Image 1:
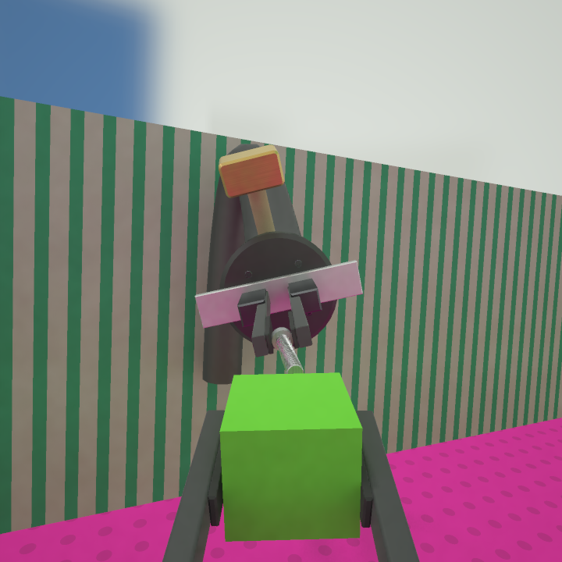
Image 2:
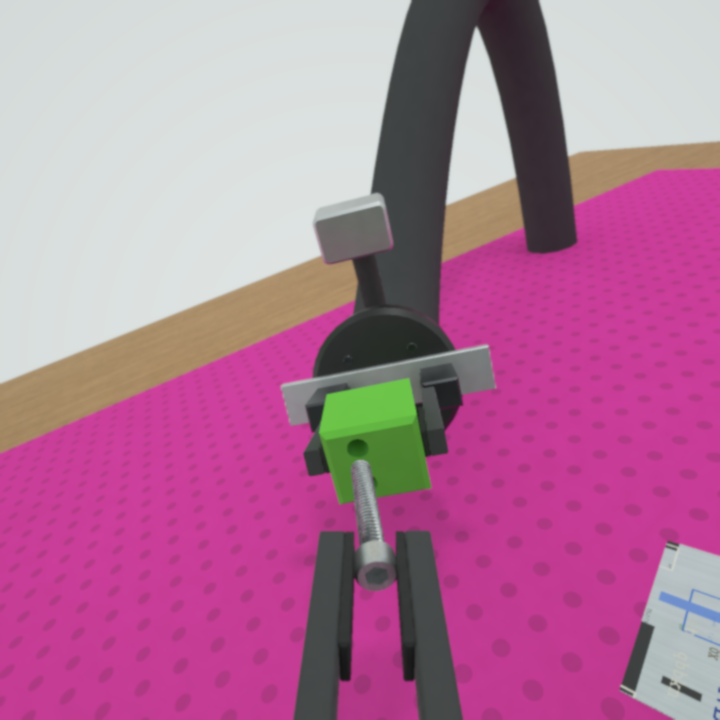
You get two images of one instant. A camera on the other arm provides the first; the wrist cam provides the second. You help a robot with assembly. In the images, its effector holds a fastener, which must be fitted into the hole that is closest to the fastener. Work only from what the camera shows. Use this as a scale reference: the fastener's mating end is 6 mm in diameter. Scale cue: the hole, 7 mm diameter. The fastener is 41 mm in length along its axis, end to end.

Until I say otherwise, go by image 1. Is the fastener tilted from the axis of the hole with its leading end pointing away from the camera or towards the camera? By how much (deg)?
towards, 1 deg

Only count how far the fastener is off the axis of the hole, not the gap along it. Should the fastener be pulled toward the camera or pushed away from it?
pushed

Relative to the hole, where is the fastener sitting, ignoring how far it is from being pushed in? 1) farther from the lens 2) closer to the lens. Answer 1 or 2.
2
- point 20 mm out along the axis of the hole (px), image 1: [297, 366]
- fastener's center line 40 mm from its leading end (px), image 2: [376, 573]
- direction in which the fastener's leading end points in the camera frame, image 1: [0.11, 0.15, -0.98]
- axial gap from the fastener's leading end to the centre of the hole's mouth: 12.5 mm
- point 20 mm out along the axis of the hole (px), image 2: [356, 486]
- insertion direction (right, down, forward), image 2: [0.02, -0.34, 0.94]
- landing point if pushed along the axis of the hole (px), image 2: [361, 445]
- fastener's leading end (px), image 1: [295, 373]
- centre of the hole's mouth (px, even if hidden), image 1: [302, 392]
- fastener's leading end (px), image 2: [360, 468]
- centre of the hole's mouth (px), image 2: [357, 448]
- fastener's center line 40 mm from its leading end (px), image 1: [281, 337]

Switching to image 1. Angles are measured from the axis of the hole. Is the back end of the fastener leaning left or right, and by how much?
Left, 6°

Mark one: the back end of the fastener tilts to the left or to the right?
left
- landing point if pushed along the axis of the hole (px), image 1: [297, 390]

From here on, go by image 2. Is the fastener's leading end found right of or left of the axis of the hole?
right

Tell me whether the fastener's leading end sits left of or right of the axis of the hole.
right
